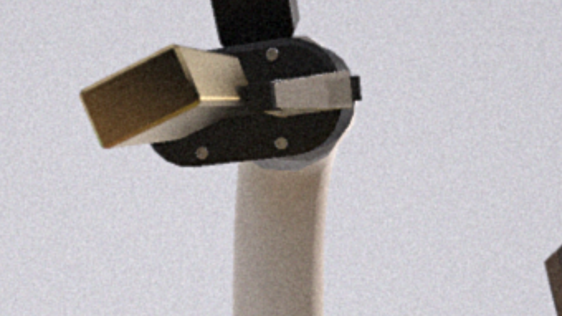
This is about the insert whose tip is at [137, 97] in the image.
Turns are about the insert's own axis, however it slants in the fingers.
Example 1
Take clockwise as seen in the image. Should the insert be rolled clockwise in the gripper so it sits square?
yes

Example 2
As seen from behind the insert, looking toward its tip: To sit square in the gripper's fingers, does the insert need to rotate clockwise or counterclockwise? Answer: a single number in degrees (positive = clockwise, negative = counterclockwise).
-17

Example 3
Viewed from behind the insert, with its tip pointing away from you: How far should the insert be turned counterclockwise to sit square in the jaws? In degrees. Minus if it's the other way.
17

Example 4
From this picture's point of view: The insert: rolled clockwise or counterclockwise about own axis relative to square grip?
counterclockwise
